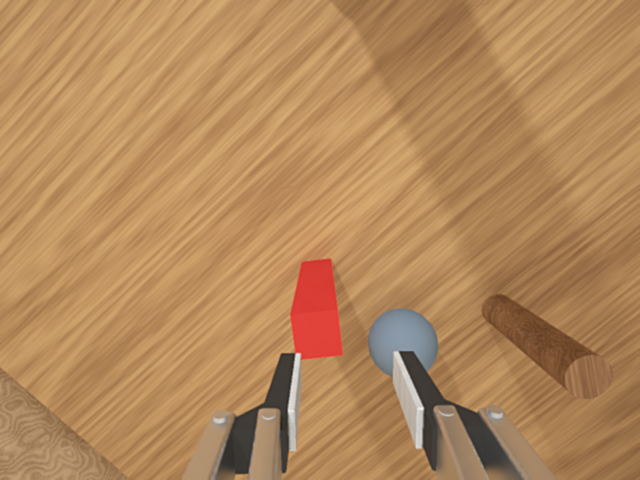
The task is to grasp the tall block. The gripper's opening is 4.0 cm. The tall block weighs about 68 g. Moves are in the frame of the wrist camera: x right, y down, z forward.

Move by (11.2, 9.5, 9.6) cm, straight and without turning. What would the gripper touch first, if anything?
Nothing

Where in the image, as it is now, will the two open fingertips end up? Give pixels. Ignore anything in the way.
(468, 456) and (525, 455)

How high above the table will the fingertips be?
7.2 cm
